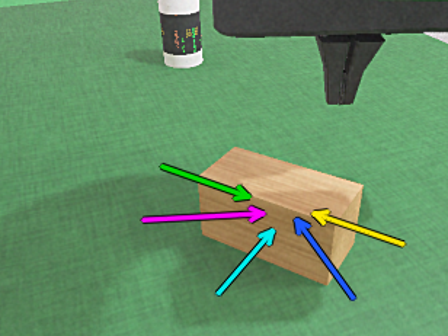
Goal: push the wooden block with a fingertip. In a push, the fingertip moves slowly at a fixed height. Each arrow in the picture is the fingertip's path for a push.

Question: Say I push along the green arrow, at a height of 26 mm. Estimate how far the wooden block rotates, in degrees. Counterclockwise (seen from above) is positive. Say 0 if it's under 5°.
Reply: 0
